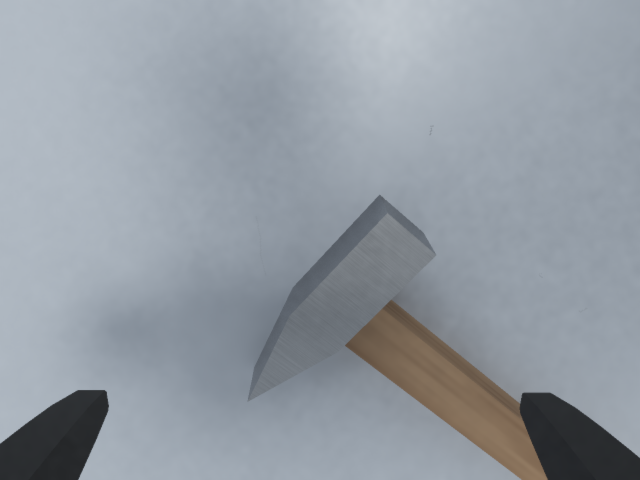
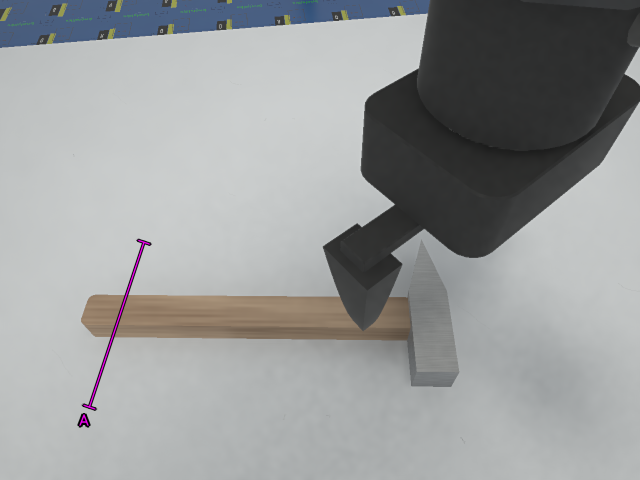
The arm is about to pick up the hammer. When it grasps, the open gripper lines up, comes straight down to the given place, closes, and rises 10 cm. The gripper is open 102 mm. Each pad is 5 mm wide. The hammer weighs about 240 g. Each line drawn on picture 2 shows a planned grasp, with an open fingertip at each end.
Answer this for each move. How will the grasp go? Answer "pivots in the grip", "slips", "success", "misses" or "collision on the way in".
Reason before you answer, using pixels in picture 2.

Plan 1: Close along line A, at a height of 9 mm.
Open fingertips: [89, 407] and [143, 242]
Way in: clear.
The fingers overlap it by 7 mm from their tips.
Width at the pads: 18 mm
Once gripped, the pads press on it head-on.
Weight: about 240 g
Center of mass: [404, 321], 159 mm horizontally from the middle of where it's gripped
That's more twist than the pads can resist.
Answer: pivots in the grip
